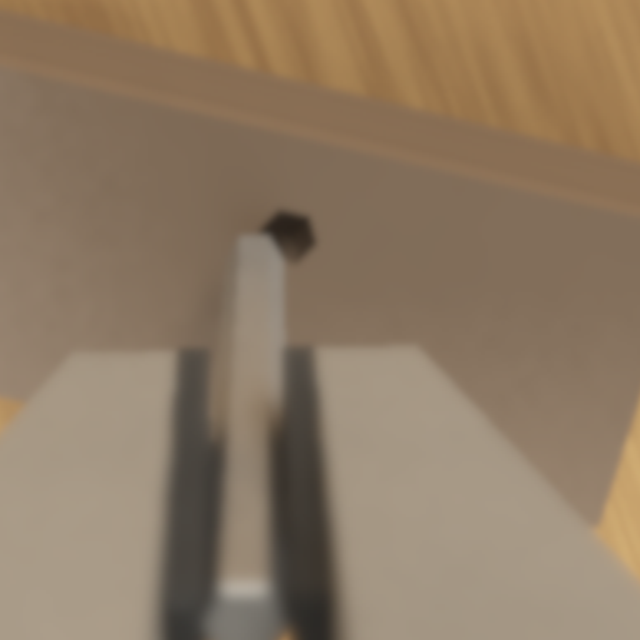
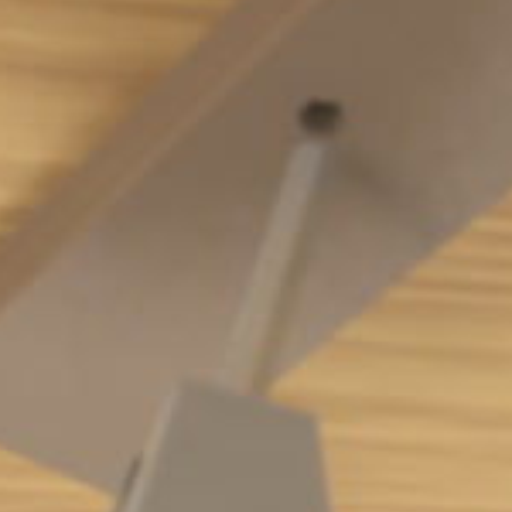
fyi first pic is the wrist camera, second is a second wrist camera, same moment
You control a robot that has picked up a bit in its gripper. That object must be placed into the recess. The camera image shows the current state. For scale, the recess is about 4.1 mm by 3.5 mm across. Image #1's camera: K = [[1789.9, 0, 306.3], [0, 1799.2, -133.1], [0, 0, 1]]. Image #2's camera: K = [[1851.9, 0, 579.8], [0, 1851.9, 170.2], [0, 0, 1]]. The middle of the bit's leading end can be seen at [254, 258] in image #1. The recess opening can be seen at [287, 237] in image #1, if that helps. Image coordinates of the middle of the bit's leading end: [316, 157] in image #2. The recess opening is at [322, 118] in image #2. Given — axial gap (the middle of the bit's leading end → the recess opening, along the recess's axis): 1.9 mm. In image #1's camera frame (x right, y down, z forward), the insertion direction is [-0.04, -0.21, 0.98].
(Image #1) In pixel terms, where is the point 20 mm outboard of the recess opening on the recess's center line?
[298, 384]
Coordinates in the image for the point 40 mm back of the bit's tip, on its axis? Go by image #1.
[246, 547]
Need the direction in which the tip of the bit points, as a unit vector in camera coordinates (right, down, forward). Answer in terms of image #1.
[-0.02, -0.09, 1.00]
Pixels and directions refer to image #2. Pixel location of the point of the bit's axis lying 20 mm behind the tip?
[252, 359]
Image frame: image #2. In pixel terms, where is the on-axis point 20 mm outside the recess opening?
[292, 323]
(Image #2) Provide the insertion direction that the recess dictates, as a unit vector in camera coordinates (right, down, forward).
[0.00, -0.71, 0.70]
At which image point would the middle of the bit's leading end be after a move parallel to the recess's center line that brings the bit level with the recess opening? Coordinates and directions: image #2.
[319, 139]
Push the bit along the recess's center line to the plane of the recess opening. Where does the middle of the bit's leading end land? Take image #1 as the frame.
[254, 246]
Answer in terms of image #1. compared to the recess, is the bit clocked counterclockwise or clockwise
counterclockwise
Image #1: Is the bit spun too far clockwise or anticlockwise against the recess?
anticlockwise
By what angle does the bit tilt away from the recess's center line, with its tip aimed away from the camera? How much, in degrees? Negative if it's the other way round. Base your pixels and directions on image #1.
+7
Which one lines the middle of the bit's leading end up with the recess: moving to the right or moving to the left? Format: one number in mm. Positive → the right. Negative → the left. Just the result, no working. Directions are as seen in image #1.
+2.2
